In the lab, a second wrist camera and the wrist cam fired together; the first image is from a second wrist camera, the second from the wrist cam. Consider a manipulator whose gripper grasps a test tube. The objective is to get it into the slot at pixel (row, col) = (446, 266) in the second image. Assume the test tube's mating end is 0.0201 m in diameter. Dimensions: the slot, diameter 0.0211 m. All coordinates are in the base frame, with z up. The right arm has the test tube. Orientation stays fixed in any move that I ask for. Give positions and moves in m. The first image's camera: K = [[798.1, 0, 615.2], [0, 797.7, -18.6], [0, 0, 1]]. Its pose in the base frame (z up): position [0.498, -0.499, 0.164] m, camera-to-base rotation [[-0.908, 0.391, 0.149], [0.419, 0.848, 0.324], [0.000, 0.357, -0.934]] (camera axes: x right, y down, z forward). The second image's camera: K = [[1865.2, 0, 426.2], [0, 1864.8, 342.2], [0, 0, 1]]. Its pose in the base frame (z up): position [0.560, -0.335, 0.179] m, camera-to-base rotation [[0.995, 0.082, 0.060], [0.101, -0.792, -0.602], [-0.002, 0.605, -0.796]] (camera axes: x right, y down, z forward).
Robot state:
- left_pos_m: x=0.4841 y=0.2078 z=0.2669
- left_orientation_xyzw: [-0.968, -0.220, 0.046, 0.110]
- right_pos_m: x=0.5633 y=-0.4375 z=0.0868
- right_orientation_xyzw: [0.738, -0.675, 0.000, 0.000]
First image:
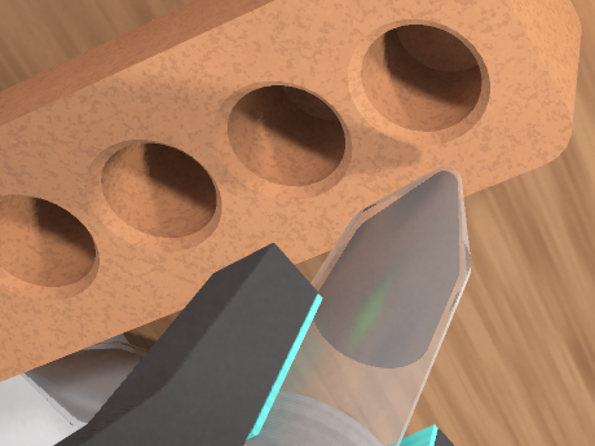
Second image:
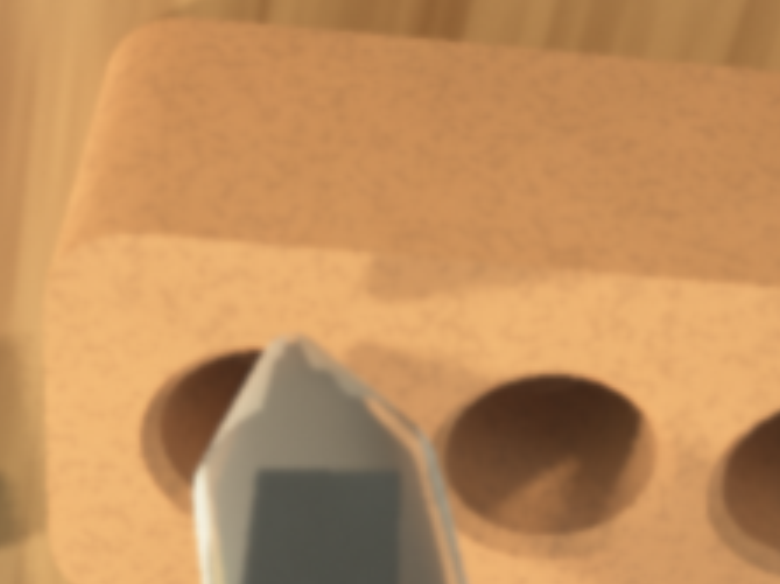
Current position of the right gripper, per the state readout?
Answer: x=0.5633 y=-0.4375 z=0.0868
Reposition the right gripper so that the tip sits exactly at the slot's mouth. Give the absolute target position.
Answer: x=0.5614 y=-0.4533 z=0.0812
